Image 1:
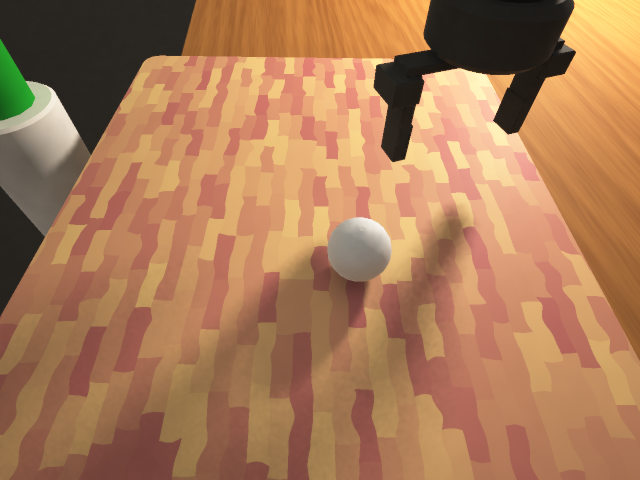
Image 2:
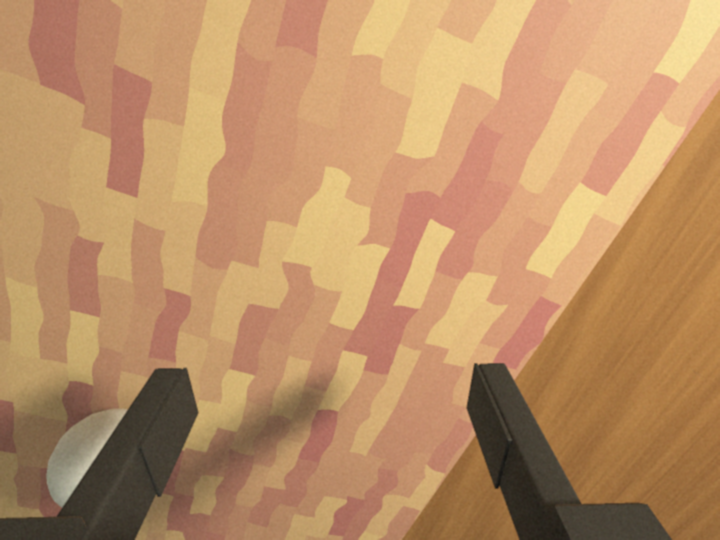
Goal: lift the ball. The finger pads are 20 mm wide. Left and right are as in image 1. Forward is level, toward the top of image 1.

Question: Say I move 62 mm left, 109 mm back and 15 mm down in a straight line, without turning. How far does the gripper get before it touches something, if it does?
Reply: About 57 mm
